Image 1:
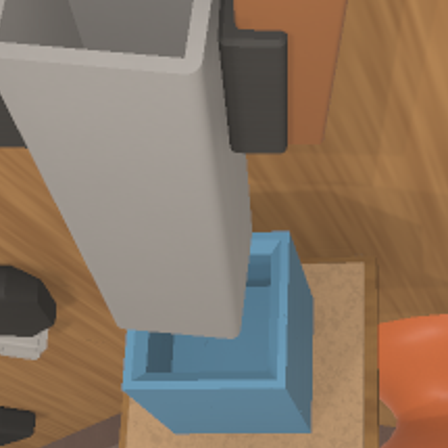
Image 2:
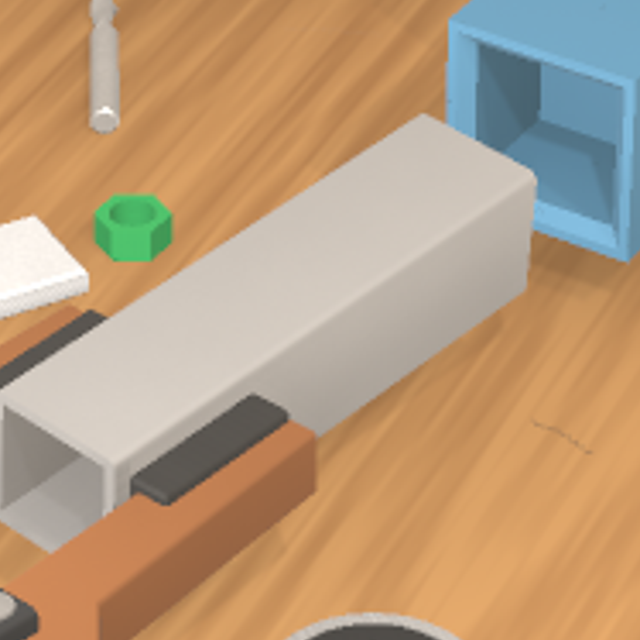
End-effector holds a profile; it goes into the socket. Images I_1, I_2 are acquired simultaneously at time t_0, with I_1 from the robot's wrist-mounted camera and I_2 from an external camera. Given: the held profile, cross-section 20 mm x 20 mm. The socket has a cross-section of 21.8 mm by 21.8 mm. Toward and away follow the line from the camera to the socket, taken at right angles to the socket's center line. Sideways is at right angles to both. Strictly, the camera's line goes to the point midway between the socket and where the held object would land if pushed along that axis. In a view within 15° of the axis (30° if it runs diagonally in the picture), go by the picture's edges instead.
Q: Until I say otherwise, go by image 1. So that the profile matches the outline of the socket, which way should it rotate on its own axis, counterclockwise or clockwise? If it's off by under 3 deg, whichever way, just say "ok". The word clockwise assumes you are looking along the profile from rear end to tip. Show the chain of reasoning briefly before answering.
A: Across its tip, its midline runs from (124, 269) to (246, 280)
Matched to the socket, that would run from (123, 273) to (246, 276)
So it's rolled about 4° clockwise
Final answer: Counterclockwise

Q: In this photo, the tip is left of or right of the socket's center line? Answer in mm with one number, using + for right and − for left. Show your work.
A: Tip at (185, 274), socket at (207, 309)
Gap along the axis ≈ 17.4 mm
Pushed straight in, it lands at (207, 307)
Its miss has a component of 0.1 px left
Scale that way ≈ 5.53 px/mm
Offset = 0.1 / 5.53 = 0.0 mm
Final answer: 0.0

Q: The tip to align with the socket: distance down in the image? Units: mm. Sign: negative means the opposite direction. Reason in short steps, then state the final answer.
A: Tip at (185, 274), socket at (207, 309)
Gap along the axis ≈ 17.4 mm
Pushed straight in, it lands at (207, 307)
Its miss has a component of 1.6 px up in the image
Scale that way ≈ 5.4 px/mm
Offset = 1.6 / 5.4 = 0.3 mm
Final answer: 0.3

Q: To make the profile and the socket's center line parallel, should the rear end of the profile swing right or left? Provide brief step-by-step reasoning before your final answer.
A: Tip at (185, 274)
50 mm back along its center line: (147, 130)
If it were straight, that would be at (91, 134)
The difference has a component of 55.2 px right
At about 8.22 px/mm, that's 55.2 / 8.22 = 6.7 mm
Its rear end leans asin(6.7 / 50) = 8° that way, so its tip points left
Final answer: Left
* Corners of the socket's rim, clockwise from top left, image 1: (151, 253), (269, 249), (265, 368), (142, 369)
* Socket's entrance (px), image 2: (537, 141)
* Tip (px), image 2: (471, 202)
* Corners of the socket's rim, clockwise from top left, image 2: (470, 49), (611, 96), (605, 233), (466, 184)
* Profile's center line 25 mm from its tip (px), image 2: (350, 285)
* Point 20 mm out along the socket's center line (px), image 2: (461, 210)
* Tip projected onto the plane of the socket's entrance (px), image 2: (537, 143)

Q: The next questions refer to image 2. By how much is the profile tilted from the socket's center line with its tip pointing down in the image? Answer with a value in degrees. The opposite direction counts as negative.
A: 6

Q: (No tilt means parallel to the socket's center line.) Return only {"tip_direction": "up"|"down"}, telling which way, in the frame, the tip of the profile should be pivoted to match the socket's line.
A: {"tip_direction": "up"}

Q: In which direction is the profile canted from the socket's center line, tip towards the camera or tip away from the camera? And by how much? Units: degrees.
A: 5 deg towards

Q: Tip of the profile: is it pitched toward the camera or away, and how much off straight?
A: Toward, 5°
